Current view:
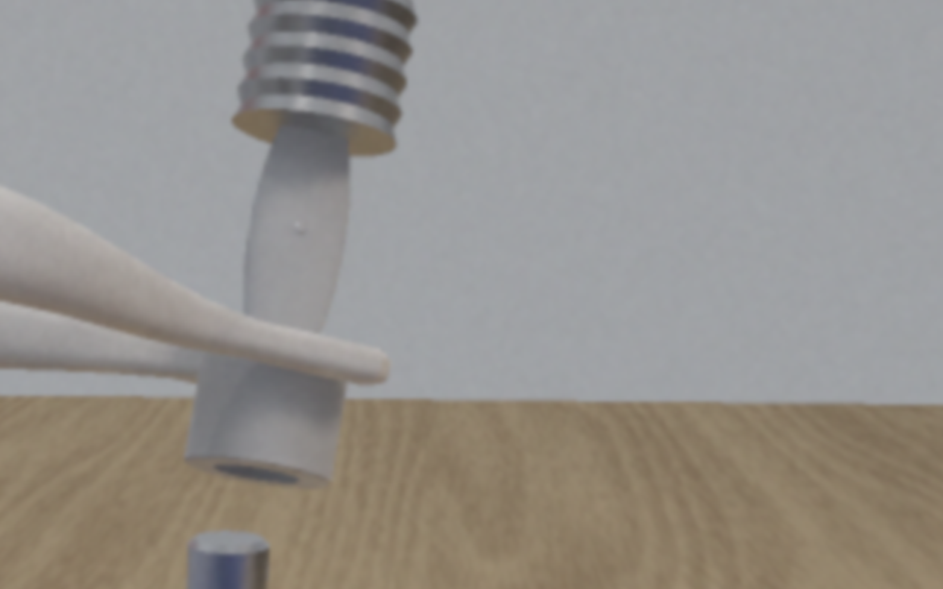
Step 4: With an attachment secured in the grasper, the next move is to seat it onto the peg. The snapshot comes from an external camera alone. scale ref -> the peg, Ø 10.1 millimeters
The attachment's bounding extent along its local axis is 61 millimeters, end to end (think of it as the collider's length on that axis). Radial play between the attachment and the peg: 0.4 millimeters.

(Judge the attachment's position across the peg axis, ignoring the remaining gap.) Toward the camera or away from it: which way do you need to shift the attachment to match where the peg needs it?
Toward

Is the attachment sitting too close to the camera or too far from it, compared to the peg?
Too far

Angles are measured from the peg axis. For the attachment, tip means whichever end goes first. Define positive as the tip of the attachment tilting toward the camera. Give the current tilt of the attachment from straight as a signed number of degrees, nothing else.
19

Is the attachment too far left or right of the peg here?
right

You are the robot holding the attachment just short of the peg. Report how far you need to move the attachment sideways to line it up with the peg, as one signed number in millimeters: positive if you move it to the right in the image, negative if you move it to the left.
-3 mm

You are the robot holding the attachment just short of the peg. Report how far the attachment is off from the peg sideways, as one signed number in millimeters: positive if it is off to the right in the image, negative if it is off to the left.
+3 mm

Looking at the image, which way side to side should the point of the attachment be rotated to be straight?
Right
